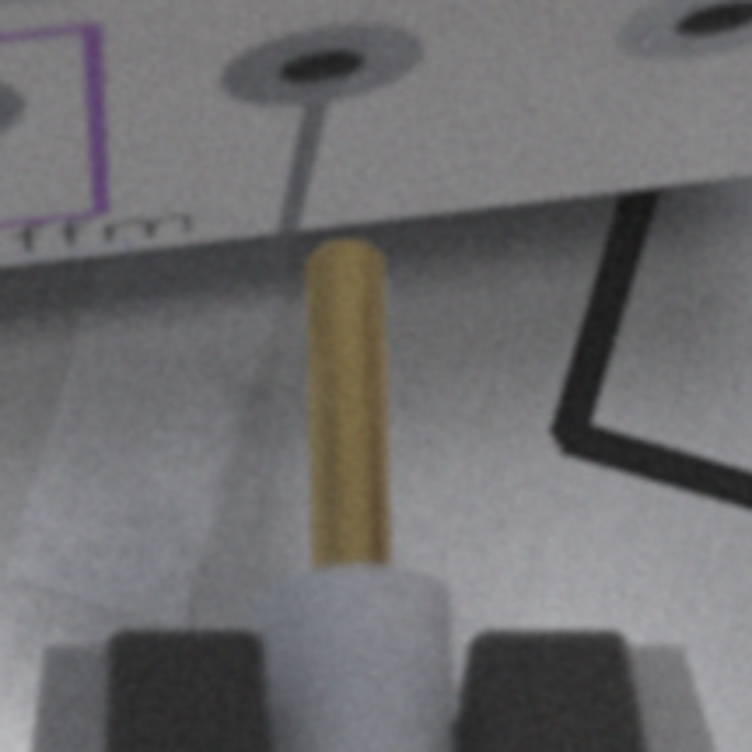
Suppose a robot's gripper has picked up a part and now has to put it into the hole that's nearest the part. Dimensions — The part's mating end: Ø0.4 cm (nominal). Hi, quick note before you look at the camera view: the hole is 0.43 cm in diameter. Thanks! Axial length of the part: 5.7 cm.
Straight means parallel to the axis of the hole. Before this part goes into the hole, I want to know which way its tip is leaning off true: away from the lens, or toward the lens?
Away from the lens

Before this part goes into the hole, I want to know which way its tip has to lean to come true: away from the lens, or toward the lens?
Toward the lens

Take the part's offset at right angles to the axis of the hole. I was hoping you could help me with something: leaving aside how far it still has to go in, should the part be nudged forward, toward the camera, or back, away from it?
forward

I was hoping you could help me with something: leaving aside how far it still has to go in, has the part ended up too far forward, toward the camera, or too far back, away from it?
back

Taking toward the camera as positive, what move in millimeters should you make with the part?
2 mm

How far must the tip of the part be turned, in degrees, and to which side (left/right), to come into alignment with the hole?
5 degrees, left

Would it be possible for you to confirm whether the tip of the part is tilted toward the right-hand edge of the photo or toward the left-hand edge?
It is tilted toward the right-hand edge.
